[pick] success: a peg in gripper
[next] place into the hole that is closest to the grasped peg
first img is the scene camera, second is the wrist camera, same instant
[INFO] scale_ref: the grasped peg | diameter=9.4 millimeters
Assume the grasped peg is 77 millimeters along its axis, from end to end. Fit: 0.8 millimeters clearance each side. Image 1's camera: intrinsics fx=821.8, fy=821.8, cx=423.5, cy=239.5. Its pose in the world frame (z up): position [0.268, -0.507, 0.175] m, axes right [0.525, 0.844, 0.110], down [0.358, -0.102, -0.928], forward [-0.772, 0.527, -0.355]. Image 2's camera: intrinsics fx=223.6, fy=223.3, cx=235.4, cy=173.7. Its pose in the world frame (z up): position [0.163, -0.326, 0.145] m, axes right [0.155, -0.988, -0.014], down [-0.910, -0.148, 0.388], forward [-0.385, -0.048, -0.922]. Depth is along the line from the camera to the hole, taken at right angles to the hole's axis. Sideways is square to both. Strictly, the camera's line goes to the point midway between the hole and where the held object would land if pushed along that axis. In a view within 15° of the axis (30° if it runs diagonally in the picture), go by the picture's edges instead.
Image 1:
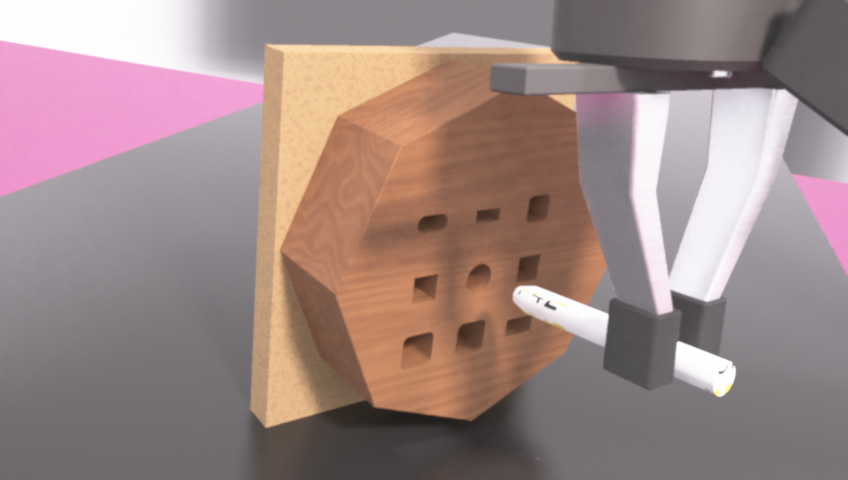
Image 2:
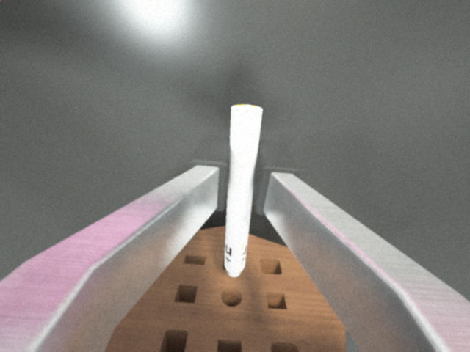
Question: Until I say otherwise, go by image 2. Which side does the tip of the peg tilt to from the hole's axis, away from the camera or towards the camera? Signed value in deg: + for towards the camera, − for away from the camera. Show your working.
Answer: Tip at [234, 271]
50 mm back along its center line: [241, 182]
If it were straight, that would be at [245, 175]
The difference has a component of 6.3 px towards the camera
At about 1.06 px/mm, that's 6.3 / 1.06 = 5.9 mm
Its tail end leans asin(5.9 / 50) = 7° that way, so its tip points away from the camera
Answer: -7

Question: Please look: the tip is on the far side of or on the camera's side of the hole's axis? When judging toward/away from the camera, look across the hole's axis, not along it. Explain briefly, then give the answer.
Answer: Image 2: tip at [234, 271], hole at [231, 296]
Image 1: tip at [519, 295], hole at [478, 278]
Let g be the gap along the axis, d the offset away from image 2's camera, and s the offset to the right in image 2
s ≈ -0.3 mm
In image 2 it looks 10.8 mm out along the axis: 0.62 g + 0.78 d = 10.8
In image 1 it looks -2.3 mm across the axis (down is positive): 0.88 d + 0.47 s = -2.3
Solving: g = 20.5 mm, d = -2.5 mm
Answer: Camera's side
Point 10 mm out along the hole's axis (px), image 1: [497, 289]
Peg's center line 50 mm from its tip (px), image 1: [641, 344]
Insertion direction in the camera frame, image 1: [-0.58, -0.35, 0.74]
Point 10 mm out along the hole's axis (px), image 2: [233, 283]
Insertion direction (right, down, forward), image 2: [-0.09, 0.92, 0.39]
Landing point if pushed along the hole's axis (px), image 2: [230, 301]
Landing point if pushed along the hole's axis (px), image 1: [480, 272]
